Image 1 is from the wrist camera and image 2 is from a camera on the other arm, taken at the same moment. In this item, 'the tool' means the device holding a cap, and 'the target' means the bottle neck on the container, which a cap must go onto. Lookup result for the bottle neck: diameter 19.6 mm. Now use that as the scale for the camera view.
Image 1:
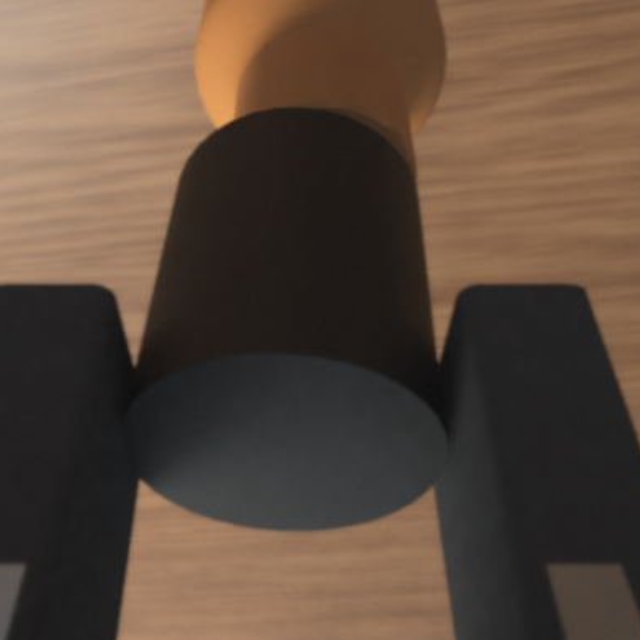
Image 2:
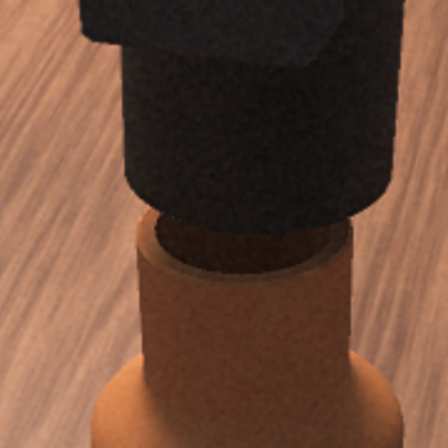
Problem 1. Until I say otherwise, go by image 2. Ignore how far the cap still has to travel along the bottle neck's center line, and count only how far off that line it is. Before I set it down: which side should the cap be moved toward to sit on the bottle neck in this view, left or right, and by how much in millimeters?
Left, 1.3 millimeters
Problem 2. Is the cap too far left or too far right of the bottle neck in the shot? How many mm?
Right, 1.3 mm
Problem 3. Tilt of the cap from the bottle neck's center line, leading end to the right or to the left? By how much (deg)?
Left, 1°
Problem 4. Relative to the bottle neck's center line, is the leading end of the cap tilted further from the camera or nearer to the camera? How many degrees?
Nearer, 1°
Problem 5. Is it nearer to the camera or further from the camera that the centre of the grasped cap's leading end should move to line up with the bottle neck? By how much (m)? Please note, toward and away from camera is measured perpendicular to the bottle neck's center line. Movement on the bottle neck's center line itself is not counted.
Nearer, 0.0022 m
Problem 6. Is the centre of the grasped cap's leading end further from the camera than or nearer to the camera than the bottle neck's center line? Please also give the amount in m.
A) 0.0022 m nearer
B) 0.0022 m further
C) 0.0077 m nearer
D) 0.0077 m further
B
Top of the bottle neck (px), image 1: (321, 186)
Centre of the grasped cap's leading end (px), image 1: (296, 211)
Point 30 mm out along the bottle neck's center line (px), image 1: (326, 437)
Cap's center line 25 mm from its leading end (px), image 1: (284, 424)
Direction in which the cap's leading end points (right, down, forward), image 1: [0.05, -0.74, 0.67]
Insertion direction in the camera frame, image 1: [0.02, -0.75, 0.66]
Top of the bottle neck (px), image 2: (244, 227)
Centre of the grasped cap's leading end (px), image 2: (258, 169)
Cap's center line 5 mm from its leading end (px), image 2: (259, 117)
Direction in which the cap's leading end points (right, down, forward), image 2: [0.00, 0.76, 0.65]
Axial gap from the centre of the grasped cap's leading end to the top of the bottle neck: 0.0045 m
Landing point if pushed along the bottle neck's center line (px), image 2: (258, 214)
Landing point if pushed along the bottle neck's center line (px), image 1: (297, 183)
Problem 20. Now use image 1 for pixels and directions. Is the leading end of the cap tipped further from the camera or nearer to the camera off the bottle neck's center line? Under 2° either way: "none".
none
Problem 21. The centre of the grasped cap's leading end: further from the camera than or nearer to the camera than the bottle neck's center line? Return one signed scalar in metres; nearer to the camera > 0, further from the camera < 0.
0.0005
